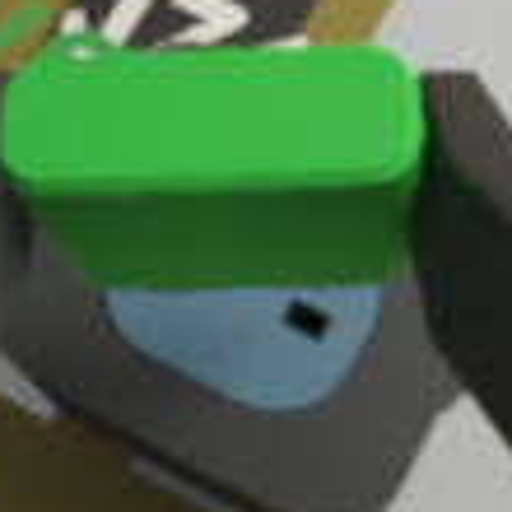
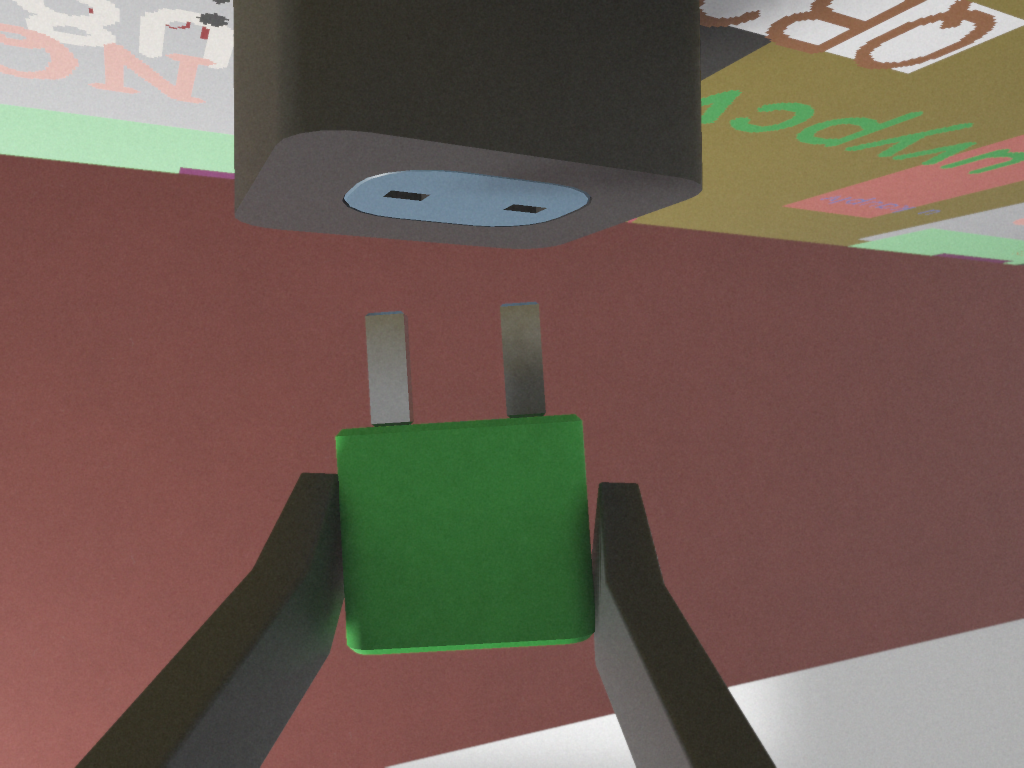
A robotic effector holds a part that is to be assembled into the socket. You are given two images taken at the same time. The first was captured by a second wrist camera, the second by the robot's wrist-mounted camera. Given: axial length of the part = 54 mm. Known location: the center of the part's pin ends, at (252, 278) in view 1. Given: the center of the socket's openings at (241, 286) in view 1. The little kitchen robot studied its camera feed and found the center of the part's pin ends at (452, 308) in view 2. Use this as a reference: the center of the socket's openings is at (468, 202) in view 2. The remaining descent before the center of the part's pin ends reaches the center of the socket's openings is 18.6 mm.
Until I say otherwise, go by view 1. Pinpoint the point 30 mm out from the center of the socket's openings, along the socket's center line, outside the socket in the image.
(231, 217)
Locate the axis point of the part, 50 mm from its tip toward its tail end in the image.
(206, 130)
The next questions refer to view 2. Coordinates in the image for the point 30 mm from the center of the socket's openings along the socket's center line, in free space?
(470, 378)
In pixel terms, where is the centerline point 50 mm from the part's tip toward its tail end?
(471, 614)
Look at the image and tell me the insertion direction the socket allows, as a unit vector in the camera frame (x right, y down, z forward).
[-0.01, -1.00, 0.02]
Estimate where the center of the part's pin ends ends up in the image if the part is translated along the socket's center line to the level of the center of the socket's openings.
(451, 196)
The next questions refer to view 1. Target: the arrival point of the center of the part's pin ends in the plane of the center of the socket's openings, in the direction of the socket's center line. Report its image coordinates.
(257, 315)
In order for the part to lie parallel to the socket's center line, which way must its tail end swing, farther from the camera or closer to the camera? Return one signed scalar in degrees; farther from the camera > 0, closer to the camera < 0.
1
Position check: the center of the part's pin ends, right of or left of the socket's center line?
Right
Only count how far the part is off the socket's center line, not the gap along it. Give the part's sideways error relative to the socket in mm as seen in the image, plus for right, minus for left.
+1.7 mm
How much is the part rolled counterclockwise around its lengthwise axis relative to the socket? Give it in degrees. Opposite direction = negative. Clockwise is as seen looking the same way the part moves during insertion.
29
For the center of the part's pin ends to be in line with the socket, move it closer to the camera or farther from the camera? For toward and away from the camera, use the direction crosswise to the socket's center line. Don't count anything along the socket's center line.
Farther
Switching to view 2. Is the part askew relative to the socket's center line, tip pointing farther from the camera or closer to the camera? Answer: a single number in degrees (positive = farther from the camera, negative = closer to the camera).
1
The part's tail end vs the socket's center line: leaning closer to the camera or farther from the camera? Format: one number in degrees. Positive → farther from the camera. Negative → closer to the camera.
-1
